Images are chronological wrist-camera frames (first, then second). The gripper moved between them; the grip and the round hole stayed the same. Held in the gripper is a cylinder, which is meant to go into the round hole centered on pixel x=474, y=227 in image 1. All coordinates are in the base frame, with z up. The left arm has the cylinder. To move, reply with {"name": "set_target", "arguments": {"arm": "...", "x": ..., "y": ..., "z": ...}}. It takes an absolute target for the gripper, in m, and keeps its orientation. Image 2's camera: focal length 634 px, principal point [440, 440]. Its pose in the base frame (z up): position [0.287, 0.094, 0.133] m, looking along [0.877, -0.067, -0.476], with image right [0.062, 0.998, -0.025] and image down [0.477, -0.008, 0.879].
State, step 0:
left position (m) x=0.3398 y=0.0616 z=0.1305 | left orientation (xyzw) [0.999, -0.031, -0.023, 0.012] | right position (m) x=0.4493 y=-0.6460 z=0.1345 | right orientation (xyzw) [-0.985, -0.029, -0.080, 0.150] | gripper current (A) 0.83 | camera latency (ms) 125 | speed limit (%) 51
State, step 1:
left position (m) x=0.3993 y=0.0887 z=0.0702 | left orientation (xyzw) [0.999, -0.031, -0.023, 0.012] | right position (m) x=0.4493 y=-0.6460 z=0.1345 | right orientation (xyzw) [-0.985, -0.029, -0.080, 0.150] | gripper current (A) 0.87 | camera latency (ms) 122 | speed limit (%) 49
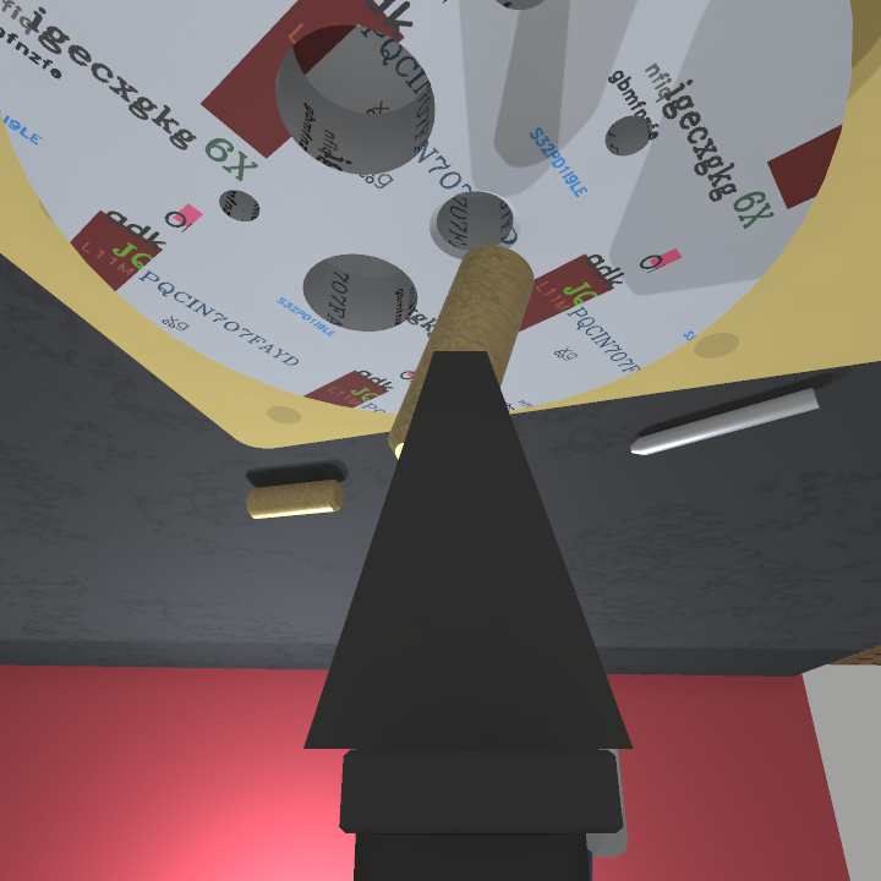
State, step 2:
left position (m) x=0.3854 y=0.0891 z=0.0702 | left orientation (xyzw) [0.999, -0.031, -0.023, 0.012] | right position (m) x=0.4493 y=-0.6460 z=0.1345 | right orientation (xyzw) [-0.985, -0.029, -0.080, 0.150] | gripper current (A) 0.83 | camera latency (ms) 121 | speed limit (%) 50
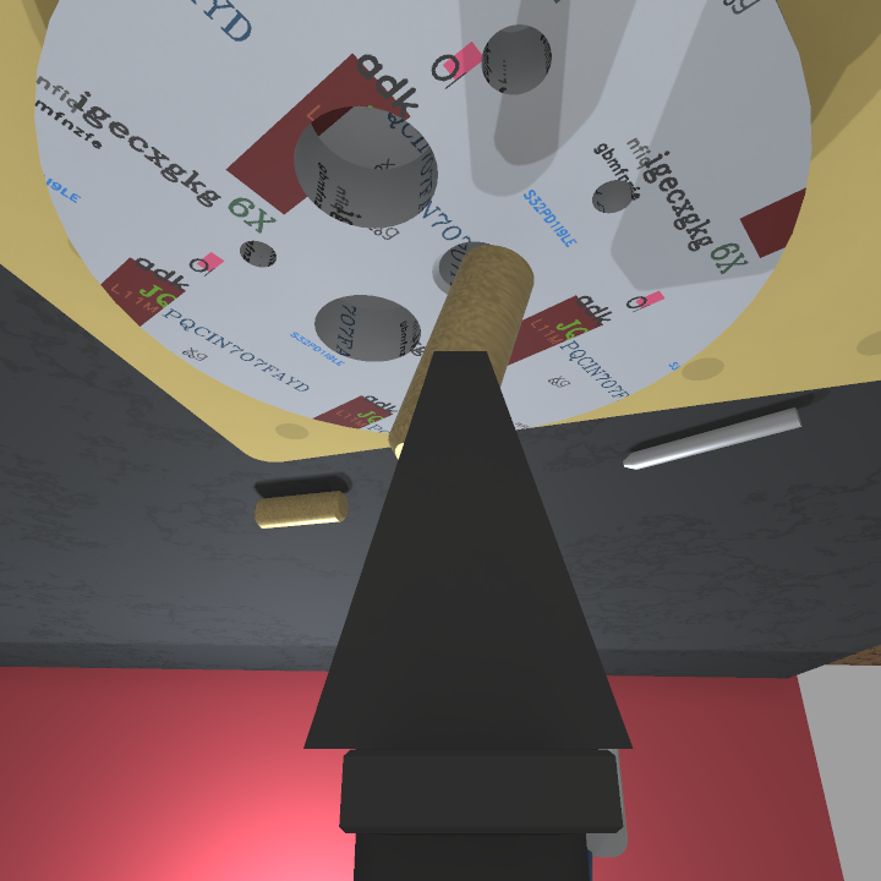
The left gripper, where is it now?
x=0.3854 y=0.0891 z=0.0702
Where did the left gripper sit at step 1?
x=0.3993 y=0.0887 z=0.0702
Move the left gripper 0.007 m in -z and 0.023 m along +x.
{"name": "set_target", "arguments": {"arm": "left", "x": 0.4084, "y": 0.0891, "z": 0.0632}}
